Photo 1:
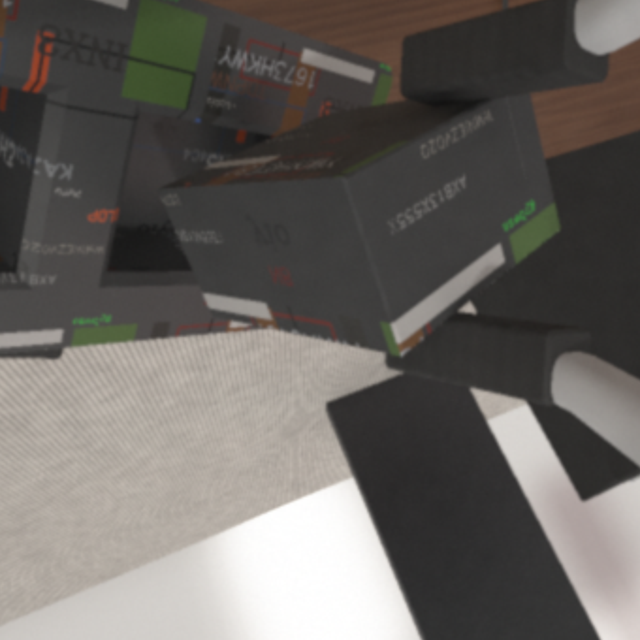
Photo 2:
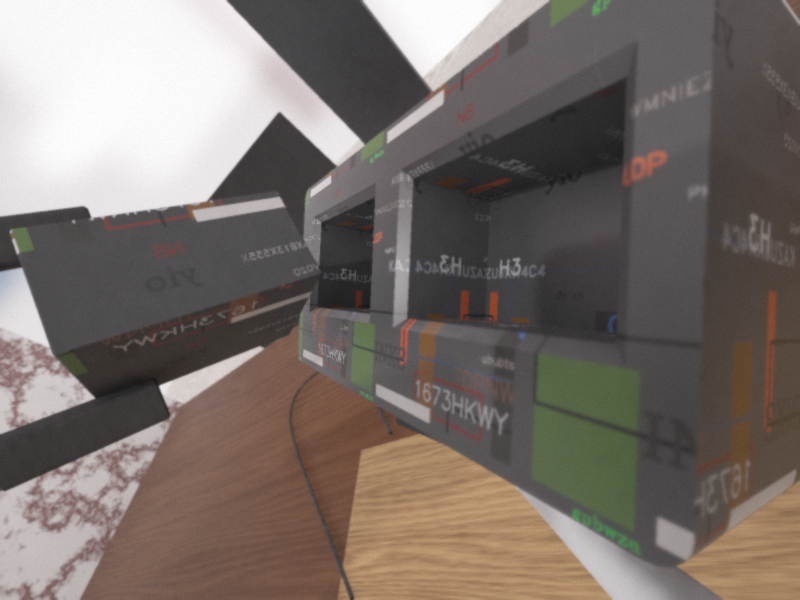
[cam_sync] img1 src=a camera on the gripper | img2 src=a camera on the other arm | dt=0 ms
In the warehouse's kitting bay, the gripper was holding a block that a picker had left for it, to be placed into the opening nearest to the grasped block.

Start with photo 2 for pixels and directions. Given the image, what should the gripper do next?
Tilt the block's back end 19 deg toward the top of the picture and 9 deg away from the viewer, pivoting on its leading end. Turn it 28 deg clockwise, as seen from its back end. Shift the block 4.3 mm toward the top of the picture and 3.6 mm away from the viewer. Then guide it straight in.
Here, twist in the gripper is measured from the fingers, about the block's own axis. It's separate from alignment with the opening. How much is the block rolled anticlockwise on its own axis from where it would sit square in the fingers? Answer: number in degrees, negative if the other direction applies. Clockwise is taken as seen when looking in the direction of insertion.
28
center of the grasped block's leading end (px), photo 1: (271,209)
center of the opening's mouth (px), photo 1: (230,206)
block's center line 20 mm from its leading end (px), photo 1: (346,208)
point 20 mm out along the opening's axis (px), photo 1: (296,246)
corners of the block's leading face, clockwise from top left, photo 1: (156,189), (324,114), (362,226), (211,316)
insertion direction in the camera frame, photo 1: [-0.70, -0.40, 0.59]
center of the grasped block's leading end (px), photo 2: (284,271)
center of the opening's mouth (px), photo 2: (336,260)
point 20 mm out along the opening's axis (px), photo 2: (262,252)
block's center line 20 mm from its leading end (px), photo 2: (201,295)
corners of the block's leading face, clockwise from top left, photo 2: (277,190), (322,272), (290,334), (257,270)
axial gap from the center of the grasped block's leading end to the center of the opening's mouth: 15.0 mm
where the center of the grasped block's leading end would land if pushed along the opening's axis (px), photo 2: (339,275)
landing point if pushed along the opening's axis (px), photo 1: (221,181)
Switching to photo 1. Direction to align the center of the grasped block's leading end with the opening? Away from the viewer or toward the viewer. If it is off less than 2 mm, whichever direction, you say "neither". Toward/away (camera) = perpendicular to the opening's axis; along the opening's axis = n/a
away
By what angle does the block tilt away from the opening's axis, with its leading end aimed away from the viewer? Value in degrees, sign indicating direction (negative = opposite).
14
